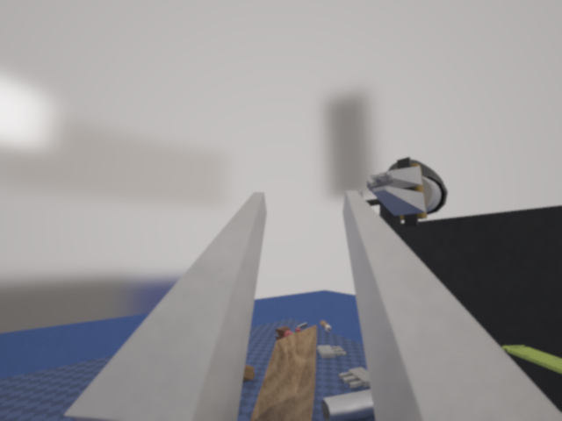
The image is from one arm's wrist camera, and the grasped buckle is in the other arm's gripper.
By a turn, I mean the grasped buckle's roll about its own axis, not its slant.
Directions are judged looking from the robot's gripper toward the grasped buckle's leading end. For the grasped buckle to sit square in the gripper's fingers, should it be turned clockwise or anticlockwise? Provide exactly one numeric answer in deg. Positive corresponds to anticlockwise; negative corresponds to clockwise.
17

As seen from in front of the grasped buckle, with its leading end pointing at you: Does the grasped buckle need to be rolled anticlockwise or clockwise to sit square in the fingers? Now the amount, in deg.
Clockwise, 17°

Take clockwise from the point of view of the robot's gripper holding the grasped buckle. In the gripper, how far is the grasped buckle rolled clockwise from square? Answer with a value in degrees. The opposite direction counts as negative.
17
